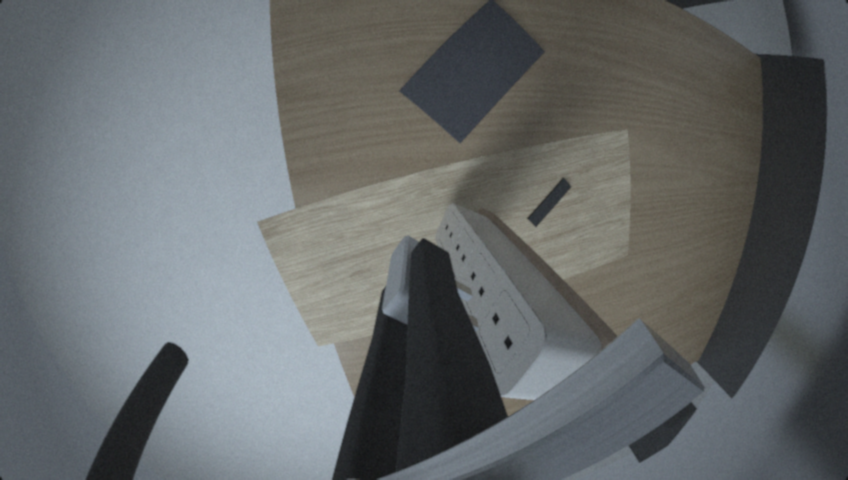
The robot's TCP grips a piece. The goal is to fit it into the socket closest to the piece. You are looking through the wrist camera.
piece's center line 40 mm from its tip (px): [400, 272]

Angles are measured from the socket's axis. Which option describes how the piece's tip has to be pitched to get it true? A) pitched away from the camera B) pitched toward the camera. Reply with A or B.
B

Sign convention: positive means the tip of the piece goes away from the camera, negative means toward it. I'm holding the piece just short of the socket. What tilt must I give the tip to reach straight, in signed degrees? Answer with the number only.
-4

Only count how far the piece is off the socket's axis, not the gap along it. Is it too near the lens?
Yes

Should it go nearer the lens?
No
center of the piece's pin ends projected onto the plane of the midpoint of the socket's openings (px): [520, 323]

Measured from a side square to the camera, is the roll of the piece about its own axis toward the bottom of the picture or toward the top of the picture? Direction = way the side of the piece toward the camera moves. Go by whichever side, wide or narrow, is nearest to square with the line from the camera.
down
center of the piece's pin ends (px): [472, 310]

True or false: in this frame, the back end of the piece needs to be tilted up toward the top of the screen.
False

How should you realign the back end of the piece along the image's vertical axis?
Tilt it down
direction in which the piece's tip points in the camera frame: [0.83, 0.49, 0.27]
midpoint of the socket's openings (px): [501, 330]
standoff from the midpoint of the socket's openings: 3.0 cm

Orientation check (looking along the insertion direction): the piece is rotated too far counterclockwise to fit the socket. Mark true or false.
False
